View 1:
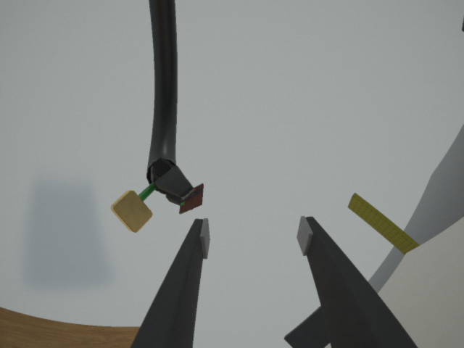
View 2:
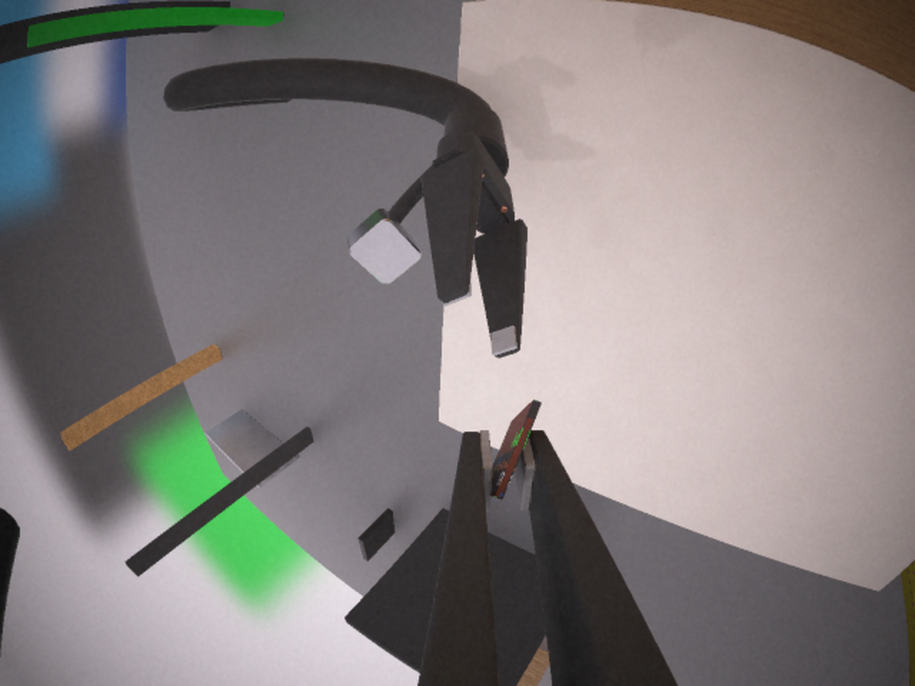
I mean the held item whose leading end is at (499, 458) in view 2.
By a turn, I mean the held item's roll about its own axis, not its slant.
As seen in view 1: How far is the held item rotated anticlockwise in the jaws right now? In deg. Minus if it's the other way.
24

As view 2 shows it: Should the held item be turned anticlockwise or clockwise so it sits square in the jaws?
anticlockwise
